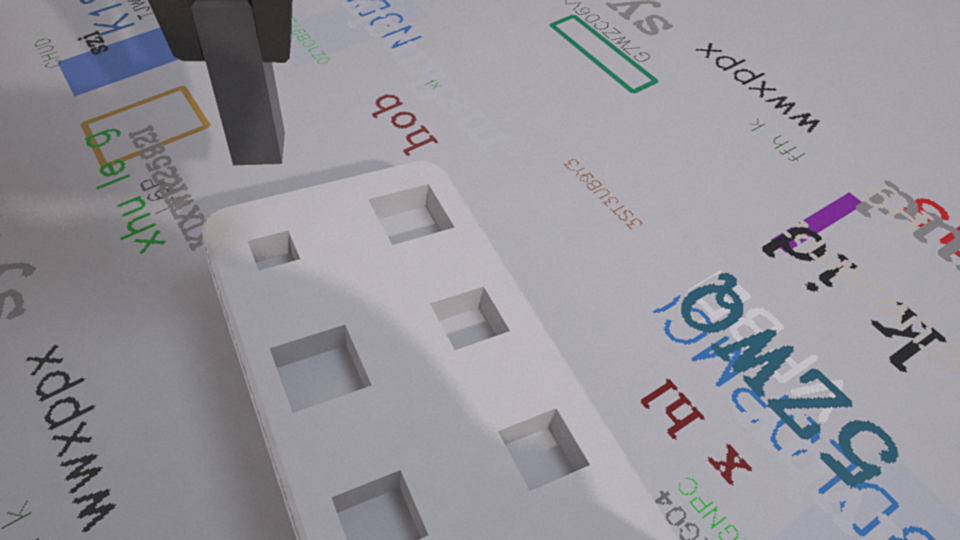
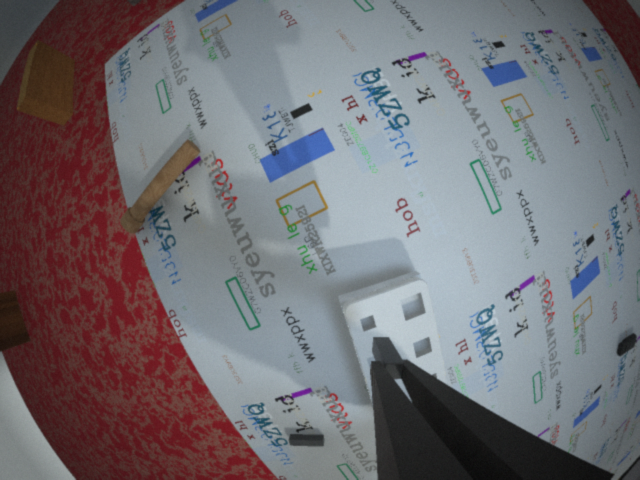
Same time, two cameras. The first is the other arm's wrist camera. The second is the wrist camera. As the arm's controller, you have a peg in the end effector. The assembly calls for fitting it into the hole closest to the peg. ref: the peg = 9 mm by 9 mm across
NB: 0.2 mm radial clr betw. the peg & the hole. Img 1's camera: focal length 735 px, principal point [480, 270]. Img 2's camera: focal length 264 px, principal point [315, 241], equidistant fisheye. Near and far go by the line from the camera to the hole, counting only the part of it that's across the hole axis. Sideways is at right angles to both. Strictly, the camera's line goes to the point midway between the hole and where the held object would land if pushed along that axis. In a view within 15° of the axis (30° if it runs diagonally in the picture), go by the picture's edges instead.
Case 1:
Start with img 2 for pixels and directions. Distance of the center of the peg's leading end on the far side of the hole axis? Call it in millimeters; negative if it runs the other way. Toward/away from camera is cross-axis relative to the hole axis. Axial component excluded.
2.6
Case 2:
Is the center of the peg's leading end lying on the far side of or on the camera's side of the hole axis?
far side
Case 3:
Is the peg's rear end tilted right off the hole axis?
no
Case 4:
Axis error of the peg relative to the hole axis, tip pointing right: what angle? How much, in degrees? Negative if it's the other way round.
2
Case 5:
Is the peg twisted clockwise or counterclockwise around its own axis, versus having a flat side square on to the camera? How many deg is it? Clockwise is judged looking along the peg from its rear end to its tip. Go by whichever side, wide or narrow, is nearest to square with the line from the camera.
28° clockwise
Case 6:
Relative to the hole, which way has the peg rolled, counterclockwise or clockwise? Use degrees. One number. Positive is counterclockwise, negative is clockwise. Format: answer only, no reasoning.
-19
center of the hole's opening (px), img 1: [273, 250]
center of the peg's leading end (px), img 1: [260, 150]
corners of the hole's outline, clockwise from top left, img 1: [247, 241], [288, 230], [300, 259], [258, 270]
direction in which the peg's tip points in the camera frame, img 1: [-0.06, 0.63, 0.77]
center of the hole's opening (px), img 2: [368, 323]
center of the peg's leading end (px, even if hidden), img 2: [380, 343]
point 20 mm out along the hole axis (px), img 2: [374, 333]
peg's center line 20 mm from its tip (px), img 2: [387, 359]
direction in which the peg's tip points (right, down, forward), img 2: [0.04, -0.02, 1.00]
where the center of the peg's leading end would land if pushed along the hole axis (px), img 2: [369, 326]
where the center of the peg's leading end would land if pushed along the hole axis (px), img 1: [278, 258]
